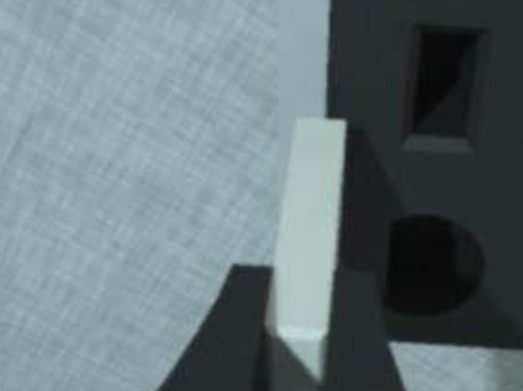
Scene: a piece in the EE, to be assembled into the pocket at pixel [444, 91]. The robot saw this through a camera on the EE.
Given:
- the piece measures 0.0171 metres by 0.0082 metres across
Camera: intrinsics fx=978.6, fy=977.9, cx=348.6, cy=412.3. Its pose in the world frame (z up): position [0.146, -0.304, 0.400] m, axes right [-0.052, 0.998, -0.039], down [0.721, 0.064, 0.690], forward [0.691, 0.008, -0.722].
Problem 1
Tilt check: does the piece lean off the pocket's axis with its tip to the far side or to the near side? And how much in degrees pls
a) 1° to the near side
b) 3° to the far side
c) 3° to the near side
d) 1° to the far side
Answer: c

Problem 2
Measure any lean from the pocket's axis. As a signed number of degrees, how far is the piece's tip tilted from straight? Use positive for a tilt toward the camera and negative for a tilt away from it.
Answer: +3°

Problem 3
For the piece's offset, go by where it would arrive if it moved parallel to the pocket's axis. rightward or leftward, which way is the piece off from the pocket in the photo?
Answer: leftward

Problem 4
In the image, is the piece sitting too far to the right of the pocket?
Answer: No

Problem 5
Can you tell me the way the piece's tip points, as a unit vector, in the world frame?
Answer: [-0.06, 0.00, -1.00]

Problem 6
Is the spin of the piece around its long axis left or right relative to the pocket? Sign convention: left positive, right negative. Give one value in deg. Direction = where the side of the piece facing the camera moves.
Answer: 0

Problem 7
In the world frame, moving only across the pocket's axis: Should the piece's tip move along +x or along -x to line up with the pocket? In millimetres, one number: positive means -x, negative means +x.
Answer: 11.4

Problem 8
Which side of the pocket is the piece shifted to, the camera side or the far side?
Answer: The far side, 10.4 mm.

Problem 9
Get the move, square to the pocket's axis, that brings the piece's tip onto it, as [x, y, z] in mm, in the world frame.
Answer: [-11.4, 20.4, 0.0]

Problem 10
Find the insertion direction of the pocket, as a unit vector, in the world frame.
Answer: [0.00, 0.00, -1.00]

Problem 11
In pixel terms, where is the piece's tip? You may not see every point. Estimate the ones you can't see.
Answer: [319, 160]

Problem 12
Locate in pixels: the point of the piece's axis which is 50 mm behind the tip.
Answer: [297, 361]

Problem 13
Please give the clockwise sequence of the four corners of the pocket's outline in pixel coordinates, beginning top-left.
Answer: [421, 35], [480, 39], [465, 143], [410, 140]

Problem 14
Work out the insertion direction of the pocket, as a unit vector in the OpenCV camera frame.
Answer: [0.04, -0.69, 0.72]

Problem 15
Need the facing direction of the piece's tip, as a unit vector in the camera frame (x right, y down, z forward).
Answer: [0.04, -0.73, 0.68]

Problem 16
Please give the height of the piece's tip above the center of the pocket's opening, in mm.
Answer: 5.6 mm

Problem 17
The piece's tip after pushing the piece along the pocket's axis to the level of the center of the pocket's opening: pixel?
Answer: [321, 145]
